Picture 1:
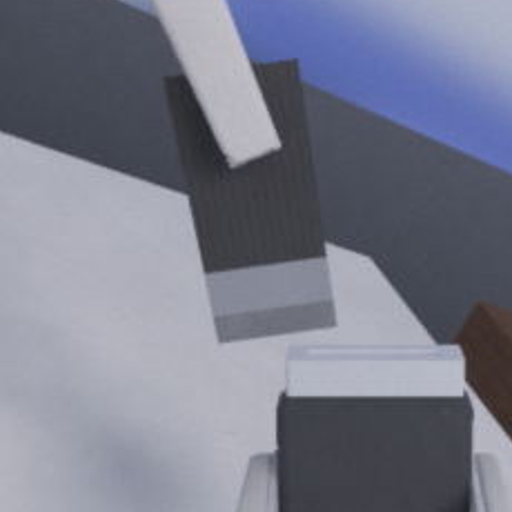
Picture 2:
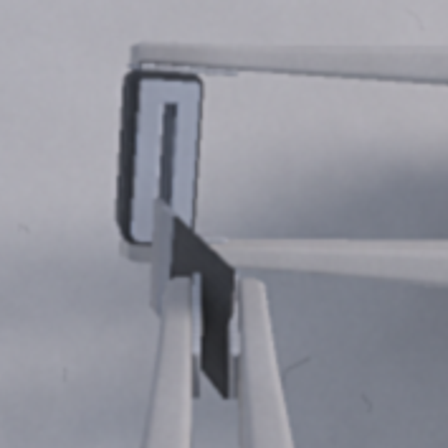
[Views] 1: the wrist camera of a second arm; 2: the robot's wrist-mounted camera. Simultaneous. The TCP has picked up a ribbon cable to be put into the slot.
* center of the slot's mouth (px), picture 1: (374, 352)
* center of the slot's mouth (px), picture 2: (166, 162)

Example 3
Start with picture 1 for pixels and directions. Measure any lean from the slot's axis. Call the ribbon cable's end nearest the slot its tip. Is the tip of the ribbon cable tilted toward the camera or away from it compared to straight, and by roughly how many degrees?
Away from the camera, 10°
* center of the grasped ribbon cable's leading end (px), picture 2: (155, 252)

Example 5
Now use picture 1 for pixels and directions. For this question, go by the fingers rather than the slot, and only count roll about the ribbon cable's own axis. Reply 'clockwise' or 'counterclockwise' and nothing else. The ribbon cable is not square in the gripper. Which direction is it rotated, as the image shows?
clockwise

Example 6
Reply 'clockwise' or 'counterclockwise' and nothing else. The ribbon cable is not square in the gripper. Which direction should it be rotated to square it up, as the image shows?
counterclockwise
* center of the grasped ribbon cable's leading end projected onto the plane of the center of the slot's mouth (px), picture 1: (278, 350)

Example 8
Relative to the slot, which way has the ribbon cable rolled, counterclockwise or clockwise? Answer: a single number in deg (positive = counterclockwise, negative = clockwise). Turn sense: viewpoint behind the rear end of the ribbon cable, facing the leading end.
3
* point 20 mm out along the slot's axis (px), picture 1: (375, 202)
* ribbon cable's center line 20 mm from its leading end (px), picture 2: (194, 296)

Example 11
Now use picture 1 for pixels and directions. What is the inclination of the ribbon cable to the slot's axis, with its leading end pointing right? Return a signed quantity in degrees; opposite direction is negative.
8
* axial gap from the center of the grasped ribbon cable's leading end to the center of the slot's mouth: 2.3 mm
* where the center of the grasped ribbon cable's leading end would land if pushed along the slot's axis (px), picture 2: (153, 250)

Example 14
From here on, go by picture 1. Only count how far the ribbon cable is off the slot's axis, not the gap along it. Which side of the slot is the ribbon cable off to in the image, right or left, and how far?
Left, 13.1 mm

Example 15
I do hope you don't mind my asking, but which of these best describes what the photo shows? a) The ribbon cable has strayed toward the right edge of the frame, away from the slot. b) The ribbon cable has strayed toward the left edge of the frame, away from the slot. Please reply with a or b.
b
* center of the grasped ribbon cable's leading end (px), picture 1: (278, 333)

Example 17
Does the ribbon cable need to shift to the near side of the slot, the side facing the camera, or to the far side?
near

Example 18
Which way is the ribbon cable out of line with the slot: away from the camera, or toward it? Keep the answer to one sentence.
It is out of line away from the camera.
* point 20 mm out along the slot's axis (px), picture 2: (182, 174)
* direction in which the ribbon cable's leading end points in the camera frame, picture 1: [0.13, 0.87, 0.47]
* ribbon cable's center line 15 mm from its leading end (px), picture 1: (258, 227)
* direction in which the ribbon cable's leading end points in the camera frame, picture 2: [-0.29, -0.27, 0.92]

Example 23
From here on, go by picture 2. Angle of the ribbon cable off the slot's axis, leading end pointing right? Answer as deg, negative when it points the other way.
-10

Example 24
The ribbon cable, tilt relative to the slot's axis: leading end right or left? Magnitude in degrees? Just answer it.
10° left

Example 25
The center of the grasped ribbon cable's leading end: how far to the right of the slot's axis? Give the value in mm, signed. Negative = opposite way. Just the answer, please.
-2.0

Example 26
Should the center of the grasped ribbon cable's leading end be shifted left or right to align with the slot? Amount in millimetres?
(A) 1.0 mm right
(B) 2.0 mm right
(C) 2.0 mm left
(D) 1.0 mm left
B
